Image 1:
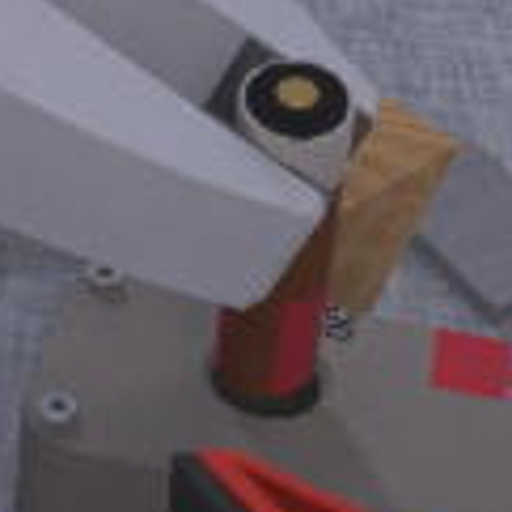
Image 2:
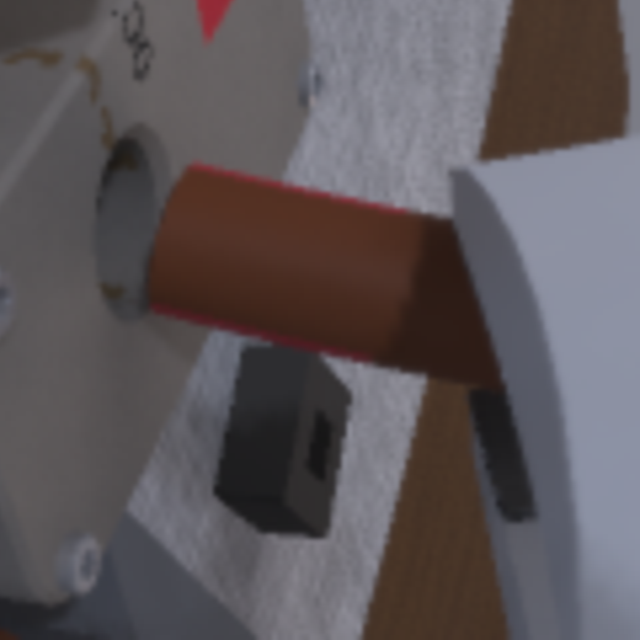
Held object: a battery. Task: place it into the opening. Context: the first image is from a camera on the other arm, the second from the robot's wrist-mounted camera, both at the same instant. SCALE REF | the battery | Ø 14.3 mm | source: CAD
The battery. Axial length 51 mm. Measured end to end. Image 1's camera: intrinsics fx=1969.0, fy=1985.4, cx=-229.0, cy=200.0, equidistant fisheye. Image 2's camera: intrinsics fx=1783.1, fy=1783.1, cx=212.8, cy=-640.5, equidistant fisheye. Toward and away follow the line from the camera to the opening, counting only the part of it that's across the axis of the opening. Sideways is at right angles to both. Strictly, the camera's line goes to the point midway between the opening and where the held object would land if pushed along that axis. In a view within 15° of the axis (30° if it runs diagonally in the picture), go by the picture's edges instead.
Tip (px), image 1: (265, 356)
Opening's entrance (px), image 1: (268, 374)
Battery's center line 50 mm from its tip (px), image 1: (297, 98)
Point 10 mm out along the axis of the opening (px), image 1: (278, 318)
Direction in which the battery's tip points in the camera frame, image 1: [0.11, 0.67, 0.73]
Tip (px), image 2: (173, 237)
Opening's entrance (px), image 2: (136, 223)
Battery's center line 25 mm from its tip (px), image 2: (450, 300)
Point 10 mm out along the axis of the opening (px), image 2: (242, 230)
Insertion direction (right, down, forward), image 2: [-0.94, 0.11, 0.33]
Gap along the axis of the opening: 3.6 mm
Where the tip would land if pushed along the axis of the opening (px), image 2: (135, 234)
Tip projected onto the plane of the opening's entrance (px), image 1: (262, 376)

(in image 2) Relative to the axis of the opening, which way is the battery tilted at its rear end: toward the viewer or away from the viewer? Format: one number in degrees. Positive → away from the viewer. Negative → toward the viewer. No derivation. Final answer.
7

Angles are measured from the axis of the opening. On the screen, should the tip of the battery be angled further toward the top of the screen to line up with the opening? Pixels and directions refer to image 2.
No

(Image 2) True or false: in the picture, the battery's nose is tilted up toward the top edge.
True

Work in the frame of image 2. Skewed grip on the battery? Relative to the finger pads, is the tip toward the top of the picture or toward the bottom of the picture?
Up

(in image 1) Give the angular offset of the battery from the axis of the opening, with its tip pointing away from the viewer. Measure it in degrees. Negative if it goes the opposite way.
13

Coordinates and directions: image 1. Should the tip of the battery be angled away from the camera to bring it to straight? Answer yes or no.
no
